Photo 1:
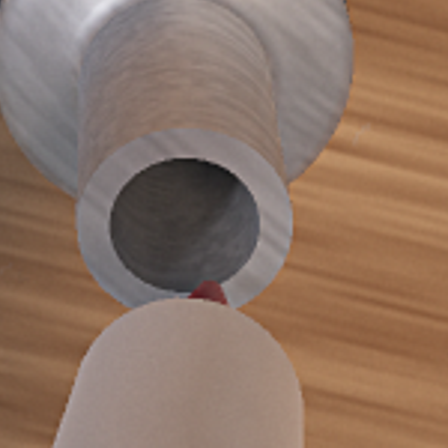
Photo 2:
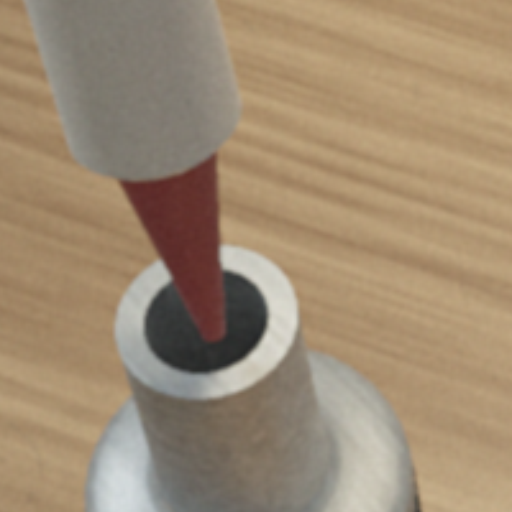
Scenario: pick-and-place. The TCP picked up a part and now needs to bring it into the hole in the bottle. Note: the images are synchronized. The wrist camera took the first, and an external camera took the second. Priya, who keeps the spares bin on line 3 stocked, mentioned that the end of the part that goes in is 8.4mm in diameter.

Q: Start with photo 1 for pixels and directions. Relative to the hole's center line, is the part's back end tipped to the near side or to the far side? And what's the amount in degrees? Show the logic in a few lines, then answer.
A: If it were straight, the part would be seen about 31° from end-on
It's seen about 18° from end-on
Its back end leans 31 - 18 = 13° to the near side, so its tip points to the far side
Answer: Near side, 13°

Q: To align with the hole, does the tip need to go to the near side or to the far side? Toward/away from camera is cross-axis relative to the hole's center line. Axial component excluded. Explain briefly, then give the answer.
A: Photo 1: tip at (209, 293), hole at (184, 225)
Photo 2: tip at (213, 333), hole at (206, 320)
Let g be the gap along the axis, d the offset away from photo 1's camera, and s the offset to the right in photo 1
s ≈ 1.3 mm
In photo 1 it looks 4.2 mm out along the axis: 0.49 g + 0.87 d - 0.01 s = 4.2
In photo 2 it looks -1.1 mm out along the axis: 0.56 g - 0.79 d - 0.23 s = -1.1
Solving: g = 3.0 mm, d = 3.1 mm
Answer: Near side

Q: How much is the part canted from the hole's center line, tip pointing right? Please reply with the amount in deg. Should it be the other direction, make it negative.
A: 5

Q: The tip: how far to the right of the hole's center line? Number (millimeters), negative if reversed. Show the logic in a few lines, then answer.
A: Tip at (209, 293), hole at (184, 225)
Gap along the axis ≈ 3.0 mm
Pushed straight in, it lands at (207, 268)
Its miss has a component of 19.6 px right
Scale that way ≈ 15.57 px/mm
Offset = 19.6 / 15.57 = 1.3 mm
Answer: 1.3

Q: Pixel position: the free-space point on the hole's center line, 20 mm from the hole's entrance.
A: (197, 406)

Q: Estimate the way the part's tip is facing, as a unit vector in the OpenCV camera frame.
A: [0.11, -0.06, 0.99]

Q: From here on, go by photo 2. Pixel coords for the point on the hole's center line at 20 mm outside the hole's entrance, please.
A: (166, 165)

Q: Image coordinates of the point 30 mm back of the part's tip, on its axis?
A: (125, 17)

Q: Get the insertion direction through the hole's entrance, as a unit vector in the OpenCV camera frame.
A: [0.08, 0.63, 0.77]

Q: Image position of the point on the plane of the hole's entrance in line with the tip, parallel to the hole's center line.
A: (219, 355)
